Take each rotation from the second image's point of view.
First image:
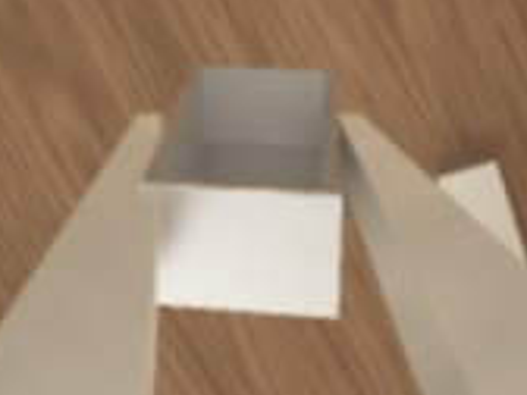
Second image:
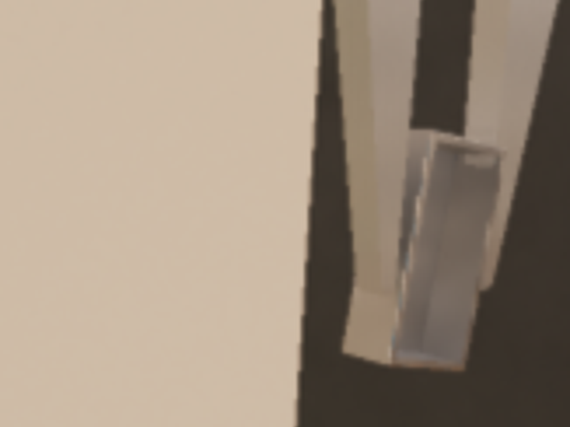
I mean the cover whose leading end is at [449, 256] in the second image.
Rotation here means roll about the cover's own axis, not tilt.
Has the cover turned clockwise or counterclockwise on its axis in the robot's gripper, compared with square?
Clockwise
